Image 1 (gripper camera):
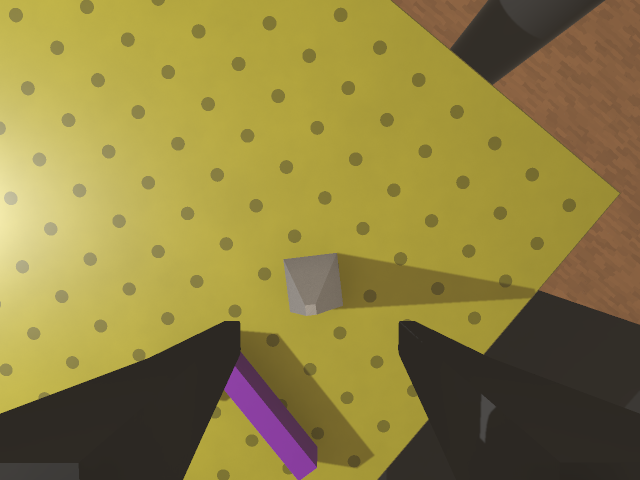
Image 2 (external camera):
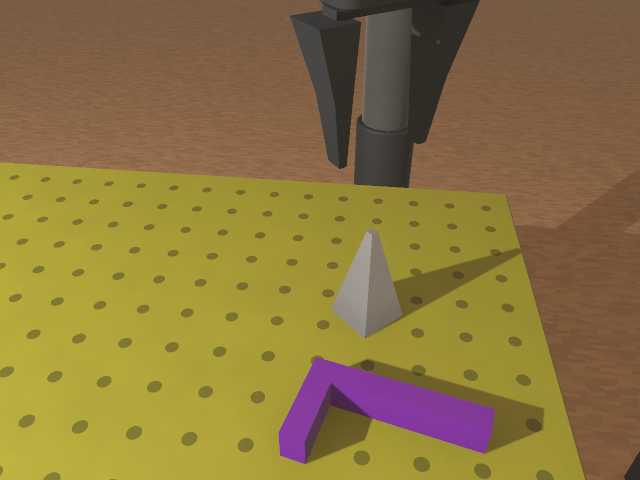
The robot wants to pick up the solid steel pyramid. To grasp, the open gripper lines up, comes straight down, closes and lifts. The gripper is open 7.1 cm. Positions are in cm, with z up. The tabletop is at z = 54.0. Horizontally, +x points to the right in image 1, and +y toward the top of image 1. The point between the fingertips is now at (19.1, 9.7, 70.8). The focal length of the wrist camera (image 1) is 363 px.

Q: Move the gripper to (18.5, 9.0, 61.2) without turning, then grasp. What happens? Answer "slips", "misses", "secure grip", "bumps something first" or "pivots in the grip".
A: secure grip
